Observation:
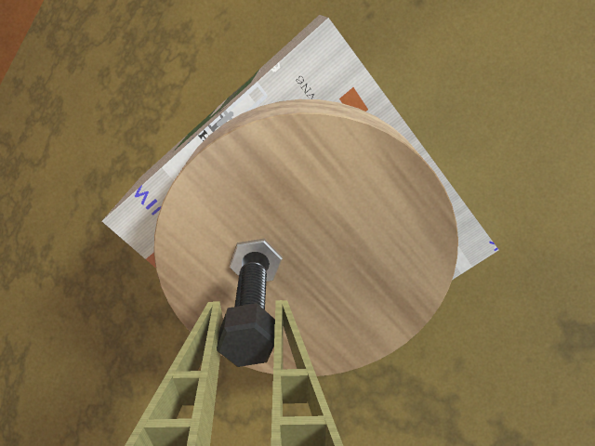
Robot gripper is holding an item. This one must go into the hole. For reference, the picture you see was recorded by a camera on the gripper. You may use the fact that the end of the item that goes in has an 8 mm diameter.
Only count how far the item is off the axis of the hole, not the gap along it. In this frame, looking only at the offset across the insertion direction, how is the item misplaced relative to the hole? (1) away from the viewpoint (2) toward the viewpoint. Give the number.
2

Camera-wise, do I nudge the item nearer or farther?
farther

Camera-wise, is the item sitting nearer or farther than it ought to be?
nearer

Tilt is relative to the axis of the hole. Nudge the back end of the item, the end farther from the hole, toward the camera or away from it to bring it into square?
Toward the camera

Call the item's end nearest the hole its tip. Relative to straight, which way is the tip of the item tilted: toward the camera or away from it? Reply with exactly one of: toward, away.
toward
